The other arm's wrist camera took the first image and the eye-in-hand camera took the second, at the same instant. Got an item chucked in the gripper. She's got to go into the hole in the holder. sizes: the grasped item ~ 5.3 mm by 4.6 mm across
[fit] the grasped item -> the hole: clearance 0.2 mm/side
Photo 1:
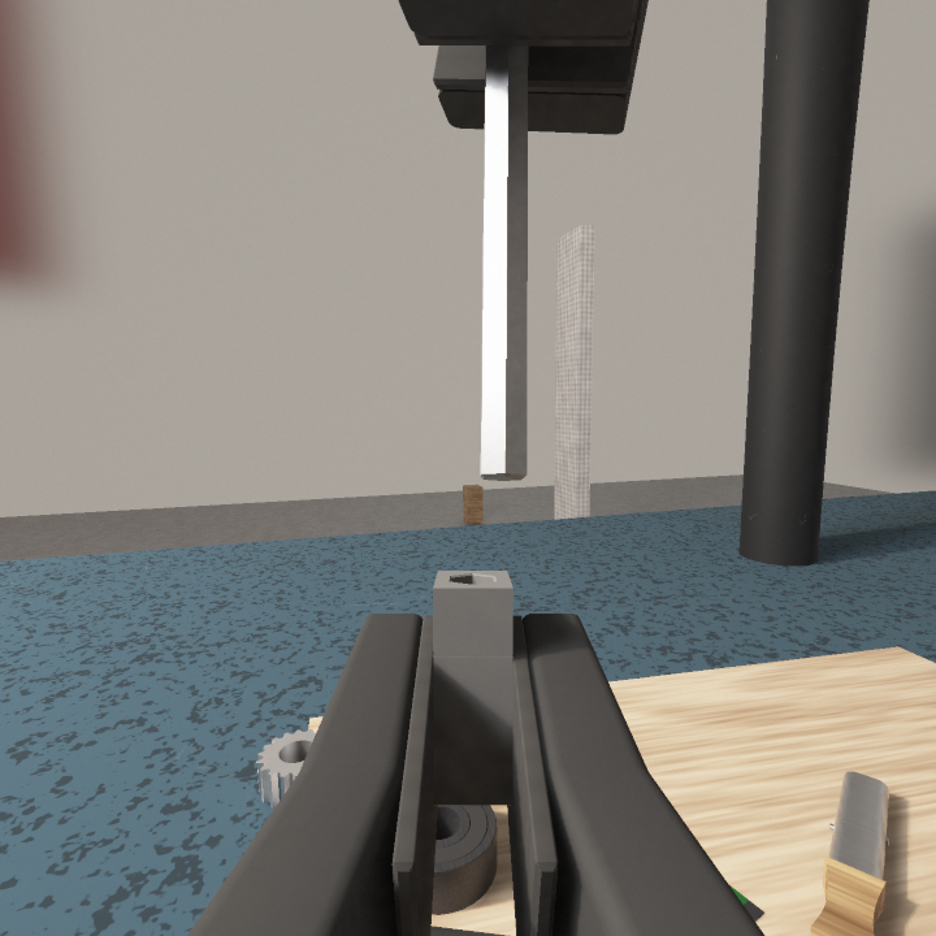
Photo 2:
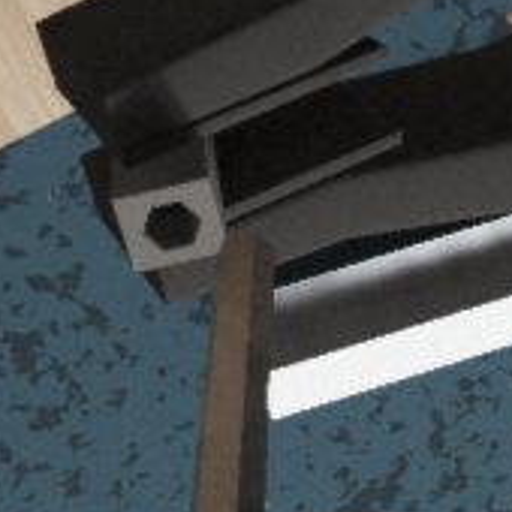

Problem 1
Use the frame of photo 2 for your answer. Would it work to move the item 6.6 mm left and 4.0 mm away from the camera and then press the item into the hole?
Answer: No. Swing the item's back end 8° right, pivoting on its tip. Then make that move, and slide it straight in.

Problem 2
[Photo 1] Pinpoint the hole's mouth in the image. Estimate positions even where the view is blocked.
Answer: [472, 578]

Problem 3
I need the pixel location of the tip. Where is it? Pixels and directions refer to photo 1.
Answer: [503, 478]

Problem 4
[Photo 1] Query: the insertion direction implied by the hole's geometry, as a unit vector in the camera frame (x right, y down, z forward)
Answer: [0.00, 1.00, 0.03]

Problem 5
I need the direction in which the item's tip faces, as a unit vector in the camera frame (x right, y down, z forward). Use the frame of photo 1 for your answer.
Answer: [-0.01, 0.99, -0.10]

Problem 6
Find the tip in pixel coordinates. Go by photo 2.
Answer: [246, 252]

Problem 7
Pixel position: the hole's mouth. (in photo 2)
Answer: [171, 226]

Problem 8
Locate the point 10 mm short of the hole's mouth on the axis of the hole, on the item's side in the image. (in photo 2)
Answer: [175, 285]

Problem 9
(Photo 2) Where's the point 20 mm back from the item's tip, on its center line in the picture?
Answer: [234, 404]

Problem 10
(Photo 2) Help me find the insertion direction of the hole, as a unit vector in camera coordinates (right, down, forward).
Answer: [-0.09, -0.52, 0.85]

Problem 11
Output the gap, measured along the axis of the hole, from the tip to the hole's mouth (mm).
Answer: 11.9

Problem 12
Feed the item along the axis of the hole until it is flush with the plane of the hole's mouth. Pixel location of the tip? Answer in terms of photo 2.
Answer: [235, 183]

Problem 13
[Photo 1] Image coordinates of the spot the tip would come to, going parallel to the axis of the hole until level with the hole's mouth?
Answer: [502, 593]
